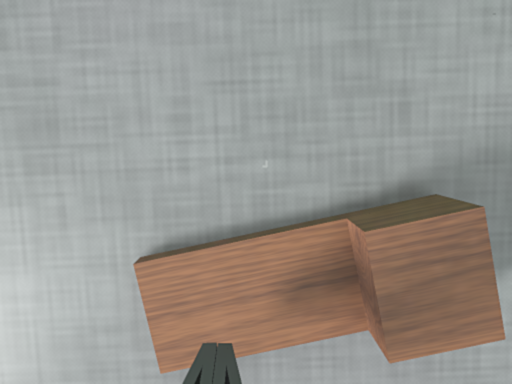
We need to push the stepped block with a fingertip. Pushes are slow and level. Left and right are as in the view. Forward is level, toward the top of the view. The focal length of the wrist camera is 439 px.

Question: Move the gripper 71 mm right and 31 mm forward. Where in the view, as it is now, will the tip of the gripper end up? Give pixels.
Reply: [438, 263]

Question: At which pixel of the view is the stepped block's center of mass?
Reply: [350, 279]

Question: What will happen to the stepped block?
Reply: It slides along with almost no turn.

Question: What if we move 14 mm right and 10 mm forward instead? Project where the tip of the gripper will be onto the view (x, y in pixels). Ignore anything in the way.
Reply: [260, 329]
